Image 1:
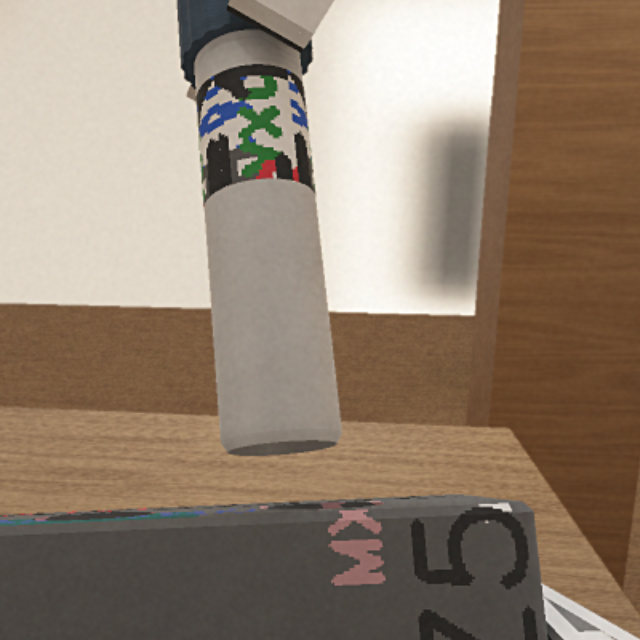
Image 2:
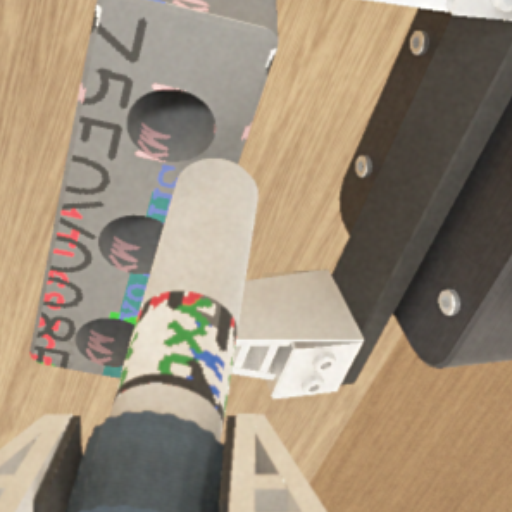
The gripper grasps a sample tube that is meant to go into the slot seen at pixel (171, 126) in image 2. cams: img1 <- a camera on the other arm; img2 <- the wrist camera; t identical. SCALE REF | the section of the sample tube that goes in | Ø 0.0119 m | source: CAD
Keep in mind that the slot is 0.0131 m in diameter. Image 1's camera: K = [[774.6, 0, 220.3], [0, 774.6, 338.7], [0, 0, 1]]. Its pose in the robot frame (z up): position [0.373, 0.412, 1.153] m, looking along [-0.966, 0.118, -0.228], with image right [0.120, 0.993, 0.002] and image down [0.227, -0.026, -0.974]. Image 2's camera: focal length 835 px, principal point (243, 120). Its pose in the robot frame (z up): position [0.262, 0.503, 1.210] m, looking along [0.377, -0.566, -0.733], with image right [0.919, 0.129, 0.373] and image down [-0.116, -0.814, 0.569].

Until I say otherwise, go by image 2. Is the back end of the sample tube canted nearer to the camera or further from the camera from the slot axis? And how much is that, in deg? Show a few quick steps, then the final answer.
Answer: Tip at (217, 187)
30 mm back along its center line: (181, 353)
If it were straight, that would be at (207, 354)
The difference has a component of 2.3 px further from the camera
At about 5.77 px/mm, that's 2.3 / 5.77 = 0.4 mm
Its back end leans asin(0.4 / 30) = 1° that way, so its tip points nearer to the camera
So: further, 1°
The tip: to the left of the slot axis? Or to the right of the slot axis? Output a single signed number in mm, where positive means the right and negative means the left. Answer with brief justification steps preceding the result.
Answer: Tip at (217, 187), slot at (171, 126)
Gap along the axis ≈ 6.1 mm
Pushed straight in, it lands at (219, 162)
Its miss has a component of 51.6 px to the right
Scale that way ≈ 6.76 px/mm
Offset = 51.6 / 6.76 = 7.6 mm
So: +7.6
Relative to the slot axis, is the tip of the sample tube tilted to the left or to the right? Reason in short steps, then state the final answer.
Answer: Tip at (217, 187)
30 mm back along its center line: (181, 353)
If it were straight, that would be at (207, 354)
The difference has a component of 25.7 px to the left
At about 8.71 px/mm, that's 25.7 / 8.71 = 3.0 mm
Its back end leans asin(3.0 / 30) = 6° that way, so its tip points to the right
So: right
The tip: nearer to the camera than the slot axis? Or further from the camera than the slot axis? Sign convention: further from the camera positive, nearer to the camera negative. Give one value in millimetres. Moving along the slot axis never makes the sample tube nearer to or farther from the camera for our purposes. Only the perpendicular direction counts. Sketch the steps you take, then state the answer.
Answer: Image 2: tip at (217, 187), slot at (171, 126)
Image 1: tip at (282, 448), slot at (322, 505)
Let g be the gap along the axis, d the offset away from image 2's camera, and s the offset to the right in image 2
s ≈ 7.6 mm
In image 2 it looks 7.8 mm out along the axis: 0.58 g + 0.81 d - 0.04 s = 7.8
In image 1 it looks 5.6 mm out along the axis: 1.0 g - 0.01 d - 0.05 s = 5.6
Solving: g = 6.0 mm, d = 5.7 mm
So: +5.7
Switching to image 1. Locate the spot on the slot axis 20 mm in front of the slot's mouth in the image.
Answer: (310, 322)
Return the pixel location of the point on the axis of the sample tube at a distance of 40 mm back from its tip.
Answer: (249, 89)
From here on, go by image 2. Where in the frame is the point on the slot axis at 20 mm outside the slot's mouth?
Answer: (157, 217)
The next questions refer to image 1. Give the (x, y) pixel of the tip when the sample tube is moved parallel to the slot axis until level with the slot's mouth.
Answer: (285, 511)
